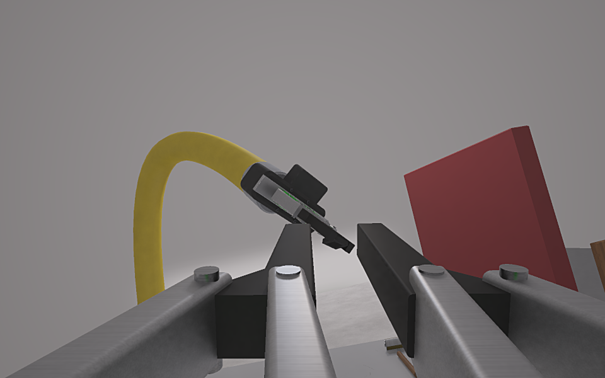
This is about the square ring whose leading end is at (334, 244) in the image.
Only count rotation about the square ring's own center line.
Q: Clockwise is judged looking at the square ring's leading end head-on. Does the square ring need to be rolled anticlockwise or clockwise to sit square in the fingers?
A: Clockwise
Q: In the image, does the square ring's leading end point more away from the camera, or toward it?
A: Toward
